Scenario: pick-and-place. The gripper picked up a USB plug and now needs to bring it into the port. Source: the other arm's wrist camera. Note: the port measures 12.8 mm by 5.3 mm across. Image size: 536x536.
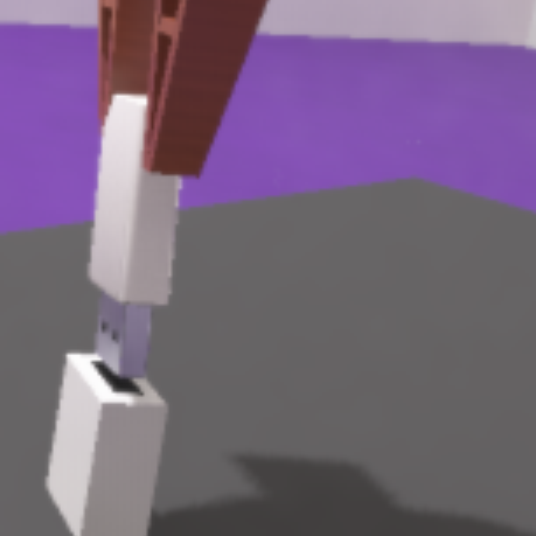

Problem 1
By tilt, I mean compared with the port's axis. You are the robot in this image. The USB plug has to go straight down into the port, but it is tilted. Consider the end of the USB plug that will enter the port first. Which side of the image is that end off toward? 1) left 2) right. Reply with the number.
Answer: 2
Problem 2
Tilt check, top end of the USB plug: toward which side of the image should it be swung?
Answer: Right
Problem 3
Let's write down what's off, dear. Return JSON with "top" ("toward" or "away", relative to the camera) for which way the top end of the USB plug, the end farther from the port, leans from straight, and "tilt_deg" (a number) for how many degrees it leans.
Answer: {"top": "away", "tilt_deg": 5}
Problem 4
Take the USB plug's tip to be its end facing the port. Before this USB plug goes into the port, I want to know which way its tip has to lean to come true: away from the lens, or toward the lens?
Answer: Away from the lens
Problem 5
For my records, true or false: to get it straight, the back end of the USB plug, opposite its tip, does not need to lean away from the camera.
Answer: True
